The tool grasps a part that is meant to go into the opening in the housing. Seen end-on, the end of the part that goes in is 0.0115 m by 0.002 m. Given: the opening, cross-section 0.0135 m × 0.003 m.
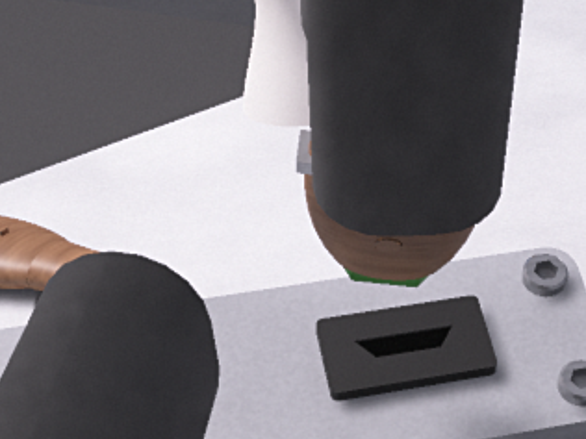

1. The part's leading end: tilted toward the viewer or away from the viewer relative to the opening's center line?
away
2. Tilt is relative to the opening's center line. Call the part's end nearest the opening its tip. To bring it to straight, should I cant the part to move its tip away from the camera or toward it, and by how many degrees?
Tip toward the camera, 8°
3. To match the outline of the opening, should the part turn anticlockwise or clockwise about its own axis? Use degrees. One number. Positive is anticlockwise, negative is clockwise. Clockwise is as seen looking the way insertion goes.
17
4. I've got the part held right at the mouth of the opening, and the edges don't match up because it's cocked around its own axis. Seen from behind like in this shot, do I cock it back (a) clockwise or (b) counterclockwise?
b
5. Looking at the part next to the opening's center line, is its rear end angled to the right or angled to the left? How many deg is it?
2° right
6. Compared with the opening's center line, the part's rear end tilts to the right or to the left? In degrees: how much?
2° right
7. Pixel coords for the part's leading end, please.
(385, 277)
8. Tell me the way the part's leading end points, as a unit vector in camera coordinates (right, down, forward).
[-0.11, 0.38, 0.92]
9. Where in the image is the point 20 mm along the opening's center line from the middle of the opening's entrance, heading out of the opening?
(413, 253)
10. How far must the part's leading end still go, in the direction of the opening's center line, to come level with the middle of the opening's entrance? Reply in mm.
15.3 mm
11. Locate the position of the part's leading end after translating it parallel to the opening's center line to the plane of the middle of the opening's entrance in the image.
(382, 344)
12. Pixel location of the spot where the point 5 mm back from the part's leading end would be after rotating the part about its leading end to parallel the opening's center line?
(386, 253)
